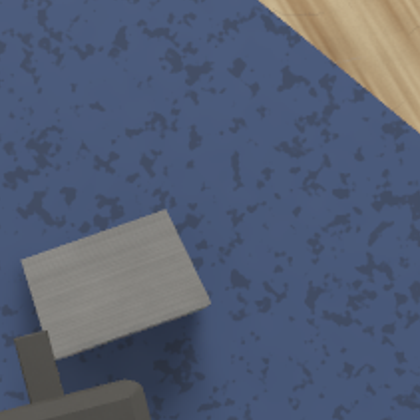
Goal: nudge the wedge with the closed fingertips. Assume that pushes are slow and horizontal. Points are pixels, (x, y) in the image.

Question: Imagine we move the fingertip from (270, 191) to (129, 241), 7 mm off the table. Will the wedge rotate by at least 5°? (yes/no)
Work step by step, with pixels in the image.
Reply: In the image, it goes mostly left.
The center of mass is at (116, 297).
The push's line passes above the center of mass.
Pushing left, above the center of mass, turns it counterclockwise.
Answer: yes
